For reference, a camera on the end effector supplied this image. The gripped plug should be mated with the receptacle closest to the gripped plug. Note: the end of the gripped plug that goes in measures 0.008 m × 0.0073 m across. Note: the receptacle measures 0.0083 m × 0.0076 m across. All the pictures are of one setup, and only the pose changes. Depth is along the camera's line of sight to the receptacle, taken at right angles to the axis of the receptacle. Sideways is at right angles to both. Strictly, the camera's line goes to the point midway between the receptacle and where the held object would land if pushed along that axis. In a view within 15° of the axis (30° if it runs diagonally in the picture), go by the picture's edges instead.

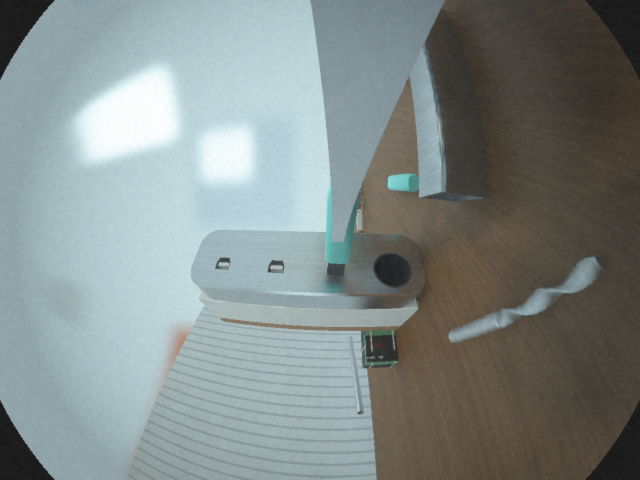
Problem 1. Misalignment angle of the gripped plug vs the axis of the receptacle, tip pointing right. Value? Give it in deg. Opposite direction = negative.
0
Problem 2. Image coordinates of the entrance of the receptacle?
(335, 268)
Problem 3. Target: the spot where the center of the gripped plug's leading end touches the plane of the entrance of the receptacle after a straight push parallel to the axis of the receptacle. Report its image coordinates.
(335, 268)

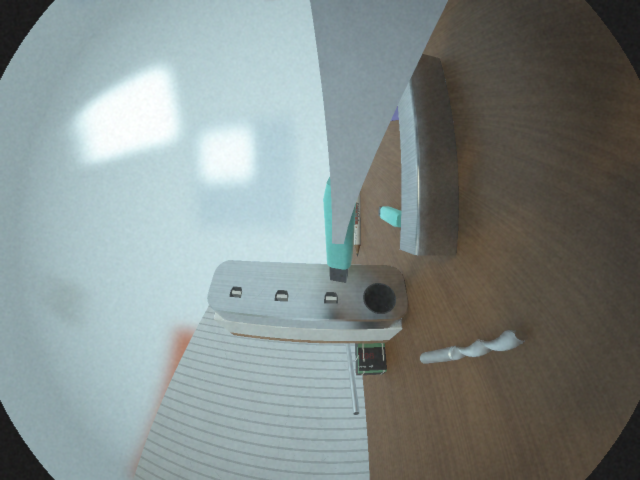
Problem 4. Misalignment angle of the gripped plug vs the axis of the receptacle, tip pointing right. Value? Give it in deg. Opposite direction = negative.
4
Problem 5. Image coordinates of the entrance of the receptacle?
(331, 297)
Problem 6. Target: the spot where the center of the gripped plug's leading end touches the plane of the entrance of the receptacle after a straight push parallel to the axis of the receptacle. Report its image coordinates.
(335, 298)

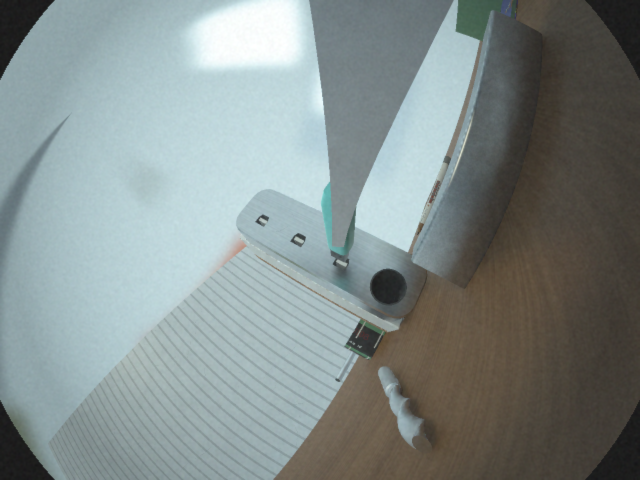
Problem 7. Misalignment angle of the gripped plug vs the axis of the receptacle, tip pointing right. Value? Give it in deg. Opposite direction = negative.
0
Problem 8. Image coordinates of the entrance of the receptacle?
(341, 262)
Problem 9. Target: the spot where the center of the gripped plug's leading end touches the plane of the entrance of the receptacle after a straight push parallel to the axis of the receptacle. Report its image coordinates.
(341, 262)

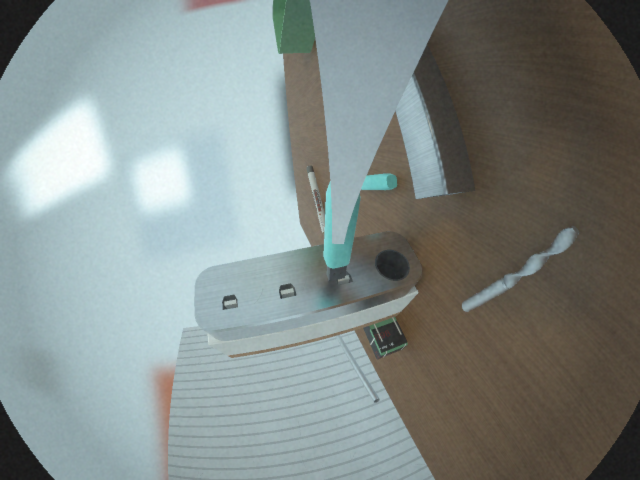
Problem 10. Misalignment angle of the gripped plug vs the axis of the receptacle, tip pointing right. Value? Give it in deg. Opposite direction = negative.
2
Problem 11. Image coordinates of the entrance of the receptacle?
(343, 277)
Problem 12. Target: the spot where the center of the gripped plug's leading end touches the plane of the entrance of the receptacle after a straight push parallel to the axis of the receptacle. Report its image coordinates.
(333, 280)

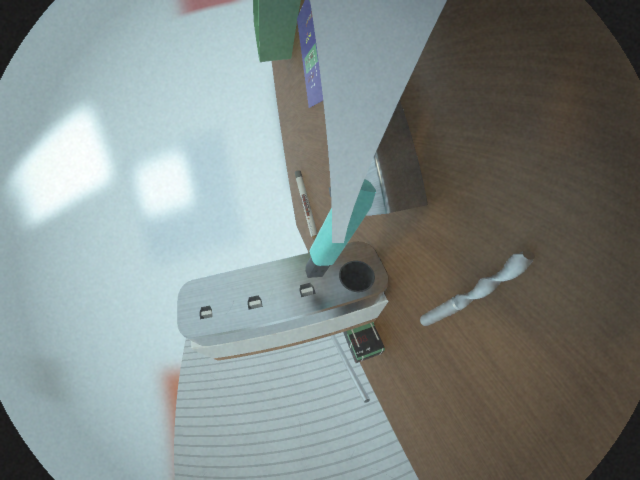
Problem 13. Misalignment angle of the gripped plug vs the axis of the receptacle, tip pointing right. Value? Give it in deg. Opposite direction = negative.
-21
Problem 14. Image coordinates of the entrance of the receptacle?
(306, 289)
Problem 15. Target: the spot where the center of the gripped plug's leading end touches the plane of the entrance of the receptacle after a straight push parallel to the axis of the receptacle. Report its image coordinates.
(313, 287)

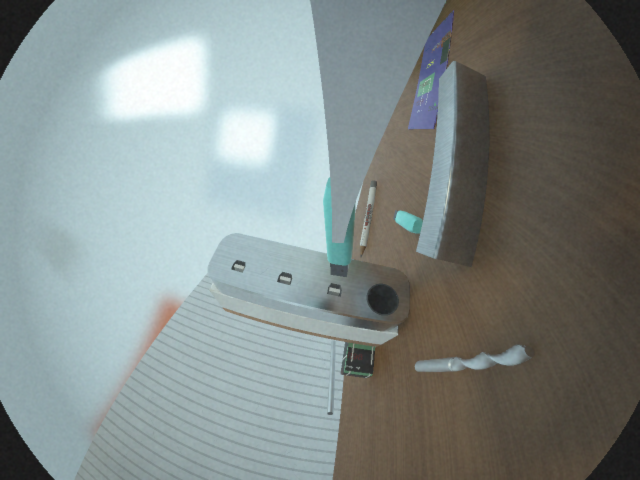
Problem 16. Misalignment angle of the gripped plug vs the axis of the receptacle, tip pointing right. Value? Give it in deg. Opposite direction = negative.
11
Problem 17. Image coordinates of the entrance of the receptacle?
(334, 289)
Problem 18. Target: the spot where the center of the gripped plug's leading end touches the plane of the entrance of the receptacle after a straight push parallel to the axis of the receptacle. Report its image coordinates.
(332, 289)

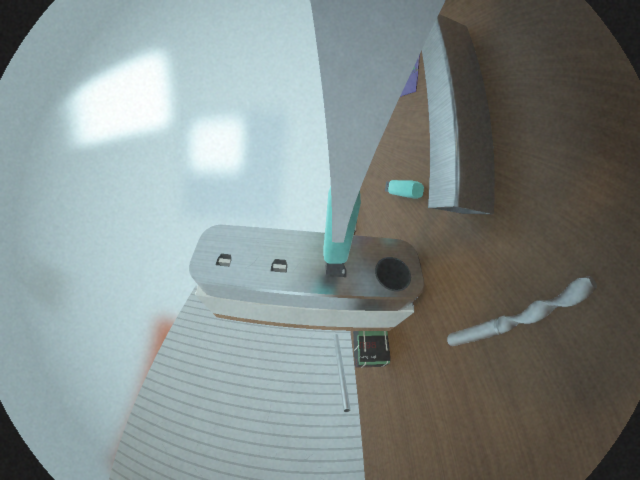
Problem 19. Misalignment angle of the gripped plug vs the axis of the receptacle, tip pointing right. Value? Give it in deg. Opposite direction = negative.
3
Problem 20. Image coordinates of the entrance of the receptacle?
(338, 270)
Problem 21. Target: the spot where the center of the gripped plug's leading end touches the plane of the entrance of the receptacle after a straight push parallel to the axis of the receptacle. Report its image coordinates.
(332, 269)
